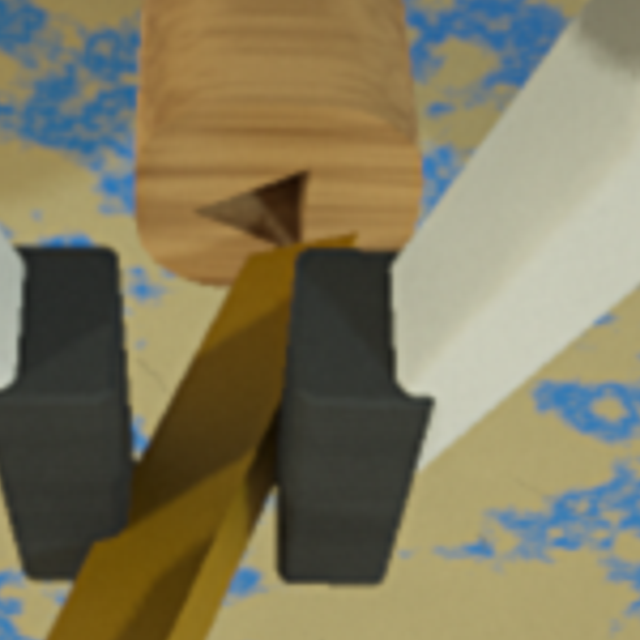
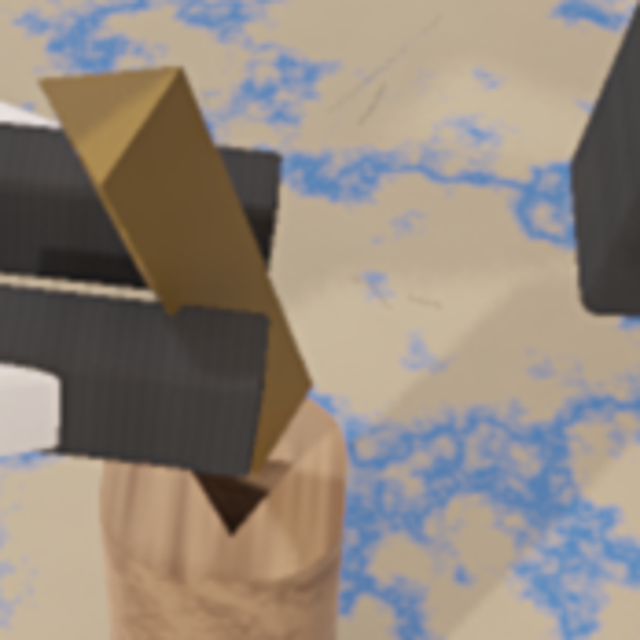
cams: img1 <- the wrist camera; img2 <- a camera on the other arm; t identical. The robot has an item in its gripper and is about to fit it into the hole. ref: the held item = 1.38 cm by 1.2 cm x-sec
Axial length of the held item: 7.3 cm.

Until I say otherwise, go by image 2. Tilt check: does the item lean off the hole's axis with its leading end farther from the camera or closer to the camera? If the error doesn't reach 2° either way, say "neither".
Farther

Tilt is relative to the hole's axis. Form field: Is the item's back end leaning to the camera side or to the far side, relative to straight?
The back end leans 18° to the camera side.

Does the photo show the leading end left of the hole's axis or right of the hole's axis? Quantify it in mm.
3 mm right

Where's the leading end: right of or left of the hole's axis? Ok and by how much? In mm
3 mm right

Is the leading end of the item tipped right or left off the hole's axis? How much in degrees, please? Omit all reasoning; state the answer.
11° right

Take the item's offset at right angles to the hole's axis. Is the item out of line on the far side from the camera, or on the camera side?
On the far side from the camera, 5 mm.

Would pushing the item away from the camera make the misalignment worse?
Yes
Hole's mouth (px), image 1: (267, 212)
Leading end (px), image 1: (317, 271)
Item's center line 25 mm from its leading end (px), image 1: (246, 418)
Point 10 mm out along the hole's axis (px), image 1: (269, 280)
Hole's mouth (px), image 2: (236, 484)
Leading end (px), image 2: (258, 417)
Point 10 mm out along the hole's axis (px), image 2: (236, 431)
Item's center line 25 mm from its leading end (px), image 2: (216, 332)
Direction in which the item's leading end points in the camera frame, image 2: [0.25, 0.33, 0.91]
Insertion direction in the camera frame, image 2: [0.05, 0.61, 0.79]
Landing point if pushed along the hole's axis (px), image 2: (258, 452)
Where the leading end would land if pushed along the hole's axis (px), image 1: (315, 227)
